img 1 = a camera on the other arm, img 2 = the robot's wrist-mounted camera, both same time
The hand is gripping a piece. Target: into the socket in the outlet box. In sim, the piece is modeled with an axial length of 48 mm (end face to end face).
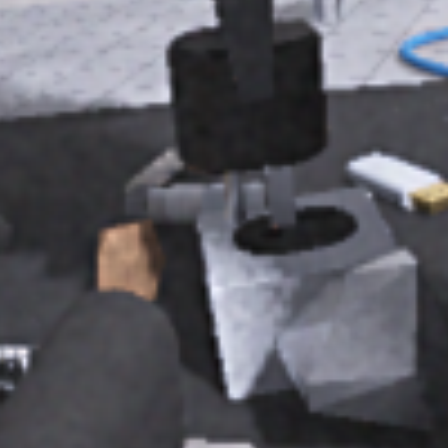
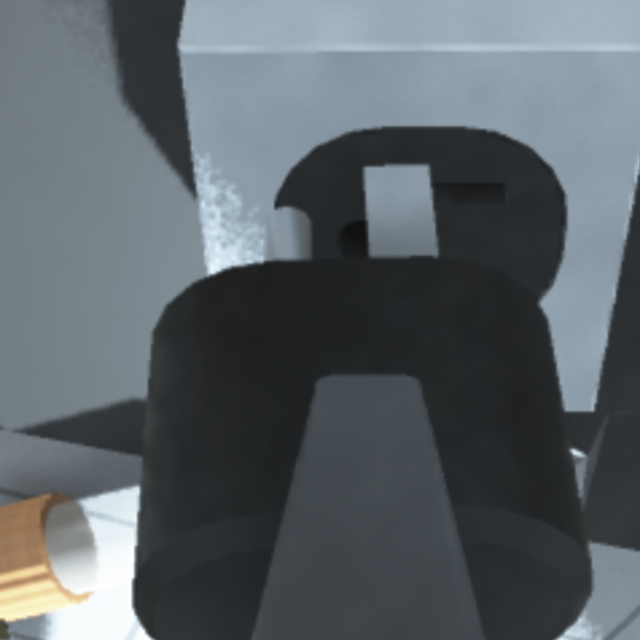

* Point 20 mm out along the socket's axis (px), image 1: (284,153)
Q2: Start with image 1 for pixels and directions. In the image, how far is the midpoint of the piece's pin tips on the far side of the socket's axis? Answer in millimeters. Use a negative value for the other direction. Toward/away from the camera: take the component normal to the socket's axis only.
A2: 4.4
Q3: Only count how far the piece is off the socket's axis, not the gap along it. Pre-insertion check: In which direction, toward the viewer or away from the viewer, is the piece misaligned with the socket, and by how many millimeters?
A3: Away from the viewer, 4.4 mm
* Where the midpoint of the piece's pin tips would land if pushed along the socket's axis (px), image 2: (345,204)
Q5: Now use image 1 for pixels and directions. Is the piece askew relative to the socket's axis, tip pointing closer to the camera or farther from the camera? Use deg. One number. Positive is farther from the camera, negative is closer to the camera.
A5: 3
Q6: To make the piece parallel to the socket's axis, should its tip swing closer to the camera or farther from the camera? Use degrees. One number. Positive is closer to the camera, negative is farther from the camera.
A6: 3
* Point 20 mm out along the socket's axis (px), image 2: (424,374)
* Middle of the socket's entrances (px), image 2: (419,242)
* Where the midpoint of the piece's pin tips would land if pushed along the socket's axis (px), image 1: (261,228)
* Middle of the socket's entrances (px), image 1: (294,229)
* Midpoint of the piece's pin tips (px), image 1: (260,218)
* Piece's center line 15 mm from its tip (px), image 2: (350,325)
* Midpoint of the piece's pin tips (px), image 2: (344,220)
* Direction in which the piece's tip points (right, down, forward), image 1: [0.04, 0.87, 0.49]
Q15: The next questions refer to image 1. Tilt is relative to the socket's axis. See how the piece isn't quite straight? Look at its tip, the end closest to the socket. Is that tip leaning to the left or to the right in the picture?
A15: Left
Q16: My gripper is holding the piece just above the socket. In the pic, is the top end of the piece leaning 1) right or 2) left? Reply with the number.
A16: 1
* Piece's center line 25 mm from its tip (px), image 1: (251,124)
